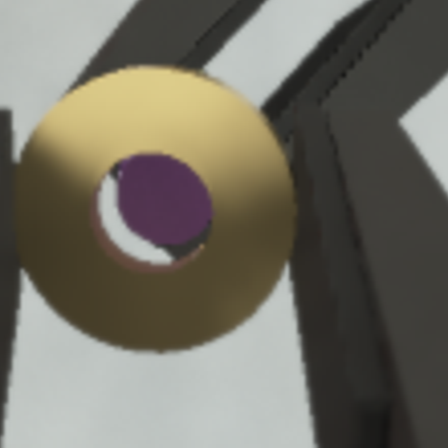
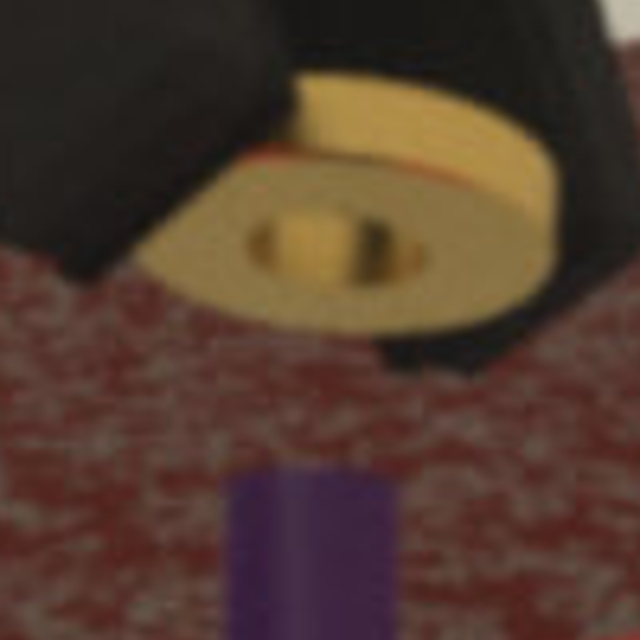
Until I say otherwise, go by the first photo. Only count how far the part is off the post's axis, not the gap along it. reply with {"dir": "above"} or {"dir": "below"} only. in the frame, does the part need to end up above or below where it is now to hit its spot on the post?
{"dir": "below"}
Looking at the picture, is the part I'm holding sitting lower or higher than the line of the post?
higher
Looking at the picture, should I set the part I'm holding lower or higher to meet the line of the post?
lower
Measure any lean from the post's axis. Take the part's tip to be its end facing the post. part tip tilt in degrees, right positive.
7.5
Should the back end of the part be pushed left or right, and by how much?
Right, 7.5°
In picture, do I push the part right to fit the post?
Yes
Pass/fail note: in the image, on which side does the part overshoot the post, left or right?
Left
